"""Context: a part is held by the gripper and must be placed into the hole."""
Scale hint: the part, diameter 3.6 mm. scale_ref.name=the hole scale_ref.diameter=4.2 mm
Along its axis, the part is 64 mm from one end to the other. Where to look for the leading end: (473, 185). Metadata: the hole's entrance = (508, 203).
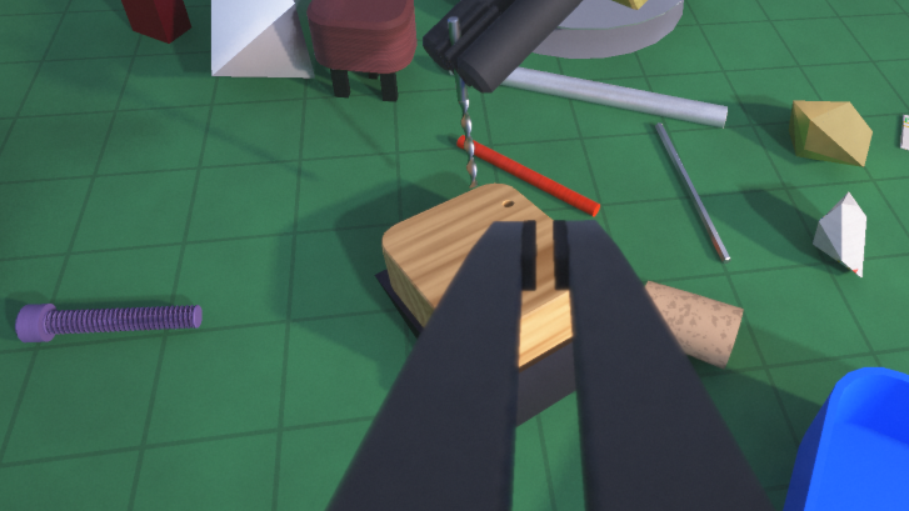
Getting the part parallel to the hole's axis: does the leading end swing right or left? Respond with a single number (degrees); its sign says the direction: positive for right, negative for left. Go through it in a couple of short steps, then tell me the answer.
Leading end at (473, 185)
50 mm back along its center line: (458, 58)
If it were straight, that would be at (454, 58)
The difference has a component of 4.1 px right
At about 3.16 px/mm, that's 4.1 / 3.16 = 1.3 mm
Its tail end leans asin(1.3 / 50) = 1° that way, so its leading end points left
Answer: 1
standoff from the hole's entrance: 10.4 mm
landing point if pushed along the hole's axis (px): (477, 209)
